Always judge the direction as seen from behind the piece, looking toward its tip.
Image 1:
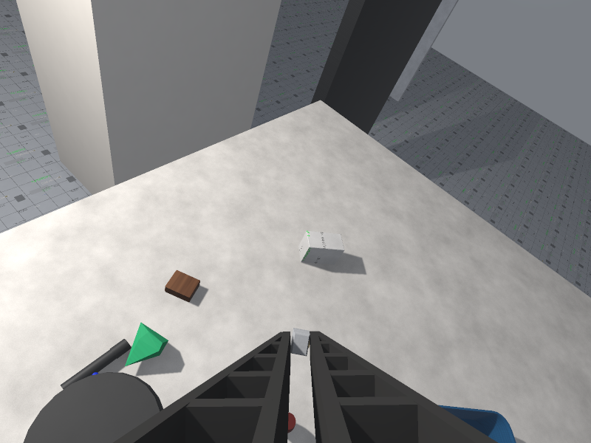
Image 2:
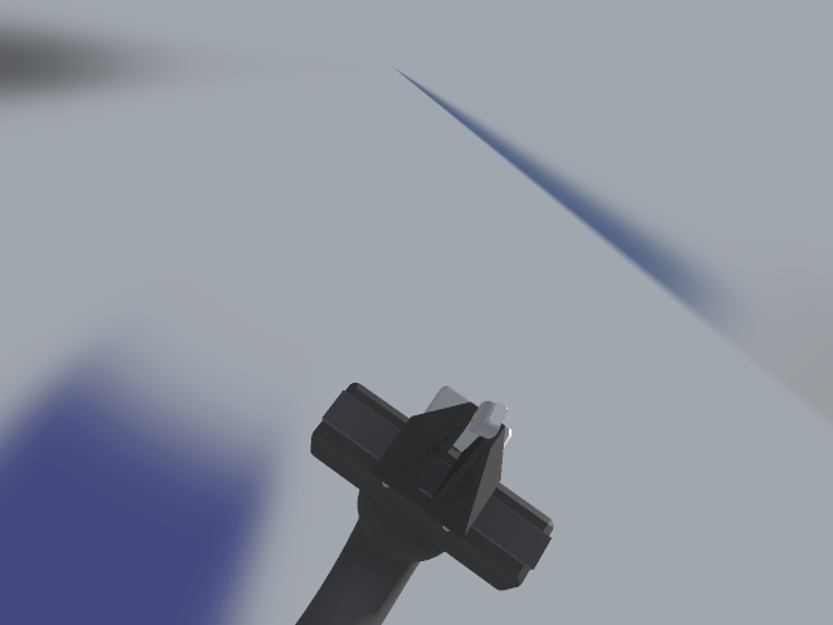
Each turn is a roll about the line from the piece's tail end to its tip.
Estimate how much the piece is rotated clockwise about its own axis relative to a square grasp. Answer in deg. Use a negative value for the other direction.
11
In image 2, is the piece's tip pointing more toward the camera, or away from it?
toward
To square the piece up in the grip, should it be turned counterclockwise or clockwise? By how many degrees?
11° counterclockwise
